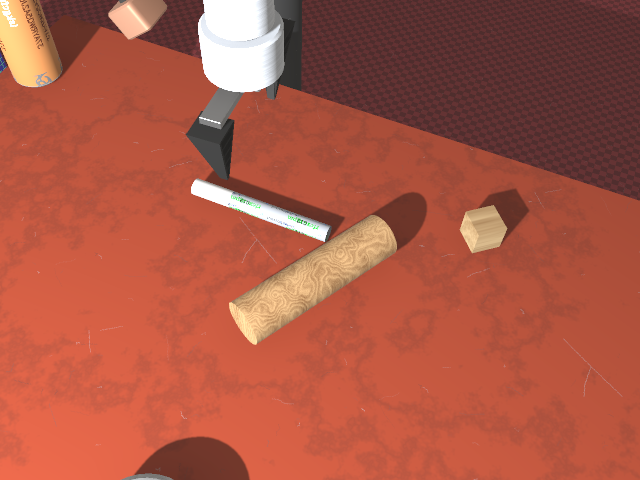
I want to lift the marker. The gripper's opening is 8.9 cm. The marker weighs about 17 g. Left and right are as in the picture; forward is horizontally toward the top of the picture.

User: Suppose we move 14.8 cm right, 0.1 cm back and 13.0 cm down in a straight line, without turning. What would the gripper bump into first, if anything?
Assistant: The rod
